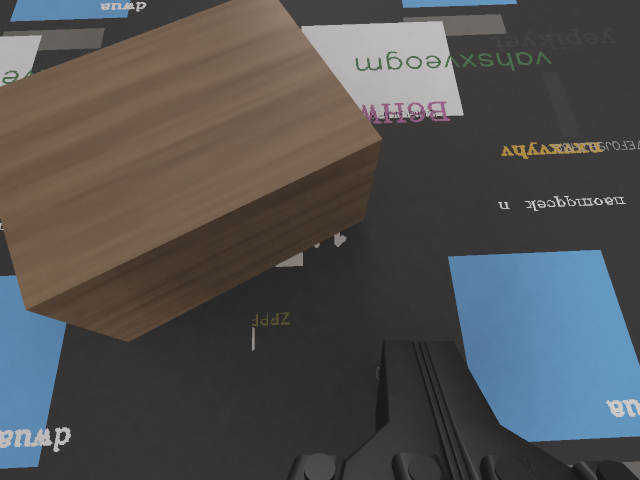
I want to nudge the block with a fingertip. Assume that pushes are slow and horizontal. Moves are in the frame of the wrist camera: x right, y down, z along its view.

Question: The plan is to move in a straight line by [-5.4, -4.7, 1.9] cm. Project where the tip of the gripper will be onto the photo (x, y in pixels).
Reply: [204, 190]

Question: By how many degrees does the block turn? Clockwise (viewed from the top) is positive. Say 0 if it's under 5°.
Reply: 0

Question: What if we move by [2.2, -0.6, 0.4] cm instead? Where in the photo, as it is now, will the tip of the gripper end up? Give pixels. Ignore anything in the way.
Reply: [500, 350]

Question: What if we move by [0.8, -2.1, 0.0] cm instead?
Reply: [448, 291]

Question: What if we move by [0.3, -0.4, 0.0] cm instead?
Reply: [426, 361]

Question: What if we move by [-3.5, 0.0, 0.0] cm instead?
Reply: [262, 380]
